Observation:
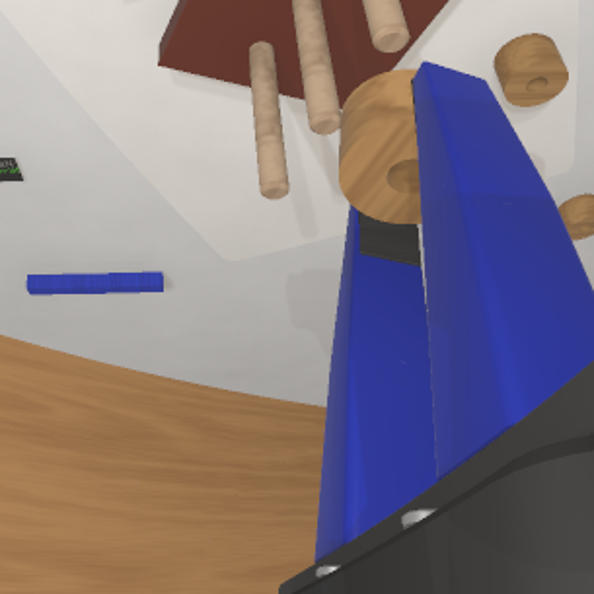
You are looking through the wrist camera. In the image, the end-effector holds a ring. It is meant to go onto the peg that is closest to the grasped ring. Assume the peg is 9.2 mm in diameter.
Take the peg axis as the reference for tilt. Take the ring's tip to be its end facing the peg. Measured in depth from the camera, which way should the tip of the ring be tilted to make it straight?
Toward the camera
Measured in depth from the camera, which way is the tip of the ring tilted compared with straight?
Away from the camera
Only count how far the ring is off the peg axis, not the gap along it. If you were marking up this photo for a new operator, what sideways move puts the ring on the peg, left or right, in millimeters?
Right, 1 mm
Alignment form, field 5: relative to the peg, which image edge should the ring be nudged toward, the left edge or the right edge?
Right edge
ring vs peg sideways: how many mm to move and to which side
1 mm, right
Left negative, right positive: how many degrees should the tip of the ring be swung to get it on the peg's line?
-6.3°
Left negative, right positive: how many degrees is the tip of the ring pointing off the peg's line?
6.3°
